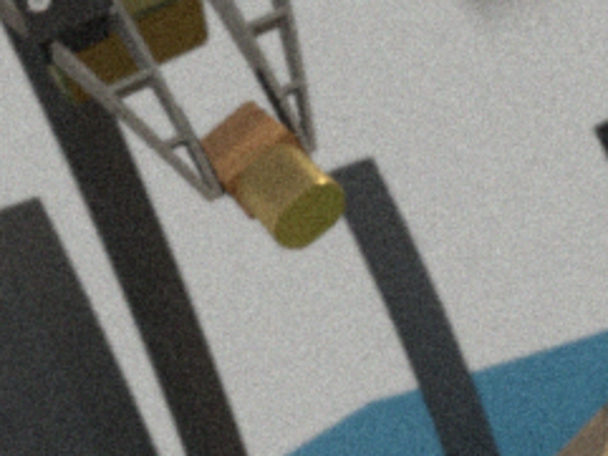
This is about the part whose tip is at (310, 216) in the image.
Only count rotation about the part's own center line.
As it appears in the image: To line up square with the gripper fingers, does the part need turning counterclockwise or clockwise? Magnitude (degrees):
Clockwise, 18°
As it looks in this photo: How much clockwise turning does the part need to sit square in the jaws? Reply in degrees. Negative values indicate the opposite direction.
18
